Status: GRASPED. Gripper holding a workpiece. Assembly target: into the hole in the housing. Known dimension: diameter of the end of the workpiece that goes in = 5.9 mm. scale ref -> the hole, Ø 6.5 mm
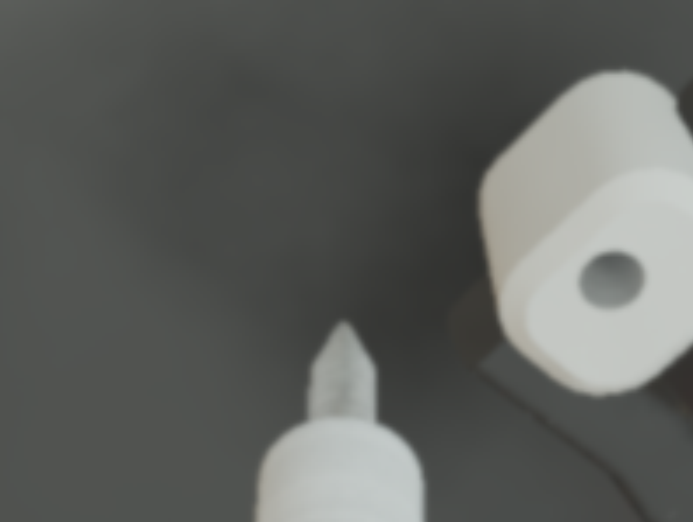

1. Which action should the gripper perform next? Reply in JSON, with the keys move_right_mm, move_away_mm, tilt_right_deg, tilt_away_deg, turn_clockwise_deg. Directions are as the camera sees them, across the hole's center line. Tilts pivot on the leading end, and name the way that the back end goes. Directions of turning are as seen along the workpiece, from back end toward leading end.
{"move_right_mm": 26.0, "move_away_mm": 0.2, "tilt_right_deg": 2, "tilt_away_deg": -1, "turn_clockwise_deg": 0}
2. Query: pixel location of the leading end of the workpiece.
(343, 326)
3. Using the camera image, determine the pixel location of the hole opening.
(611, 280)
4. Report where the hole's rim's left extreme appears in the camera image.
(578, 286)
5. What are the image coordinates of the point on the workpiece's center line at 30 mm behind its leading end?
(339, 512)
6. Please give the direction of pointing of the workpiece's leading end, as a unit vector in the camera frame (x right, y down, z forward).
[0.04, -0.55, 0.83]
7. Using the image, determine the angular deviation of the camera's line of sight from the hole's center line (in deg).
30 deg
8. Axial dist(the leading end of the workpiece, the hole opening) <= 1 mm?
Yes
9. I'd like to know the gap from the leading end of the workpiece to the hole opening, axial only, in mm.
0.2 mm
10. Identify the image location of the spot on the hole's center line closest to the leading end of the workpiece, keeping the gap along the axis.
(612, 281)
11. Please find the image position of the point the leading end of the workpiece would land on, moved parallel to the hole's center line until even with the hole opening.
(343, 325)
